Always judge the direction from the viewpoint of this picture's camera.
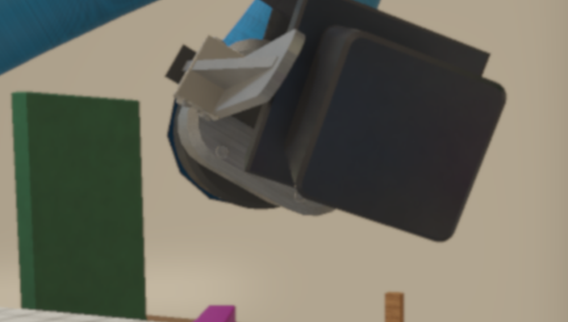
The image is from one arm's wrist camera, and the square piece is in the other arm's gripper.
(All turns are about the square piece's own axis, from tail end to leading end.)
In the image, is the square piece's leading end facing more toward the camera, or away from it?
Toward

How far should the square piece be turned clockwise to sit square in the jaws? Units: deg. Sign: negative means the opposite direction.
+12

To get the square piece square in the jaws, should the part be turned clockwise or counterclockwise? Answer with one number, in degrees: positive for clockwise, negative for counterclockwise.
+12
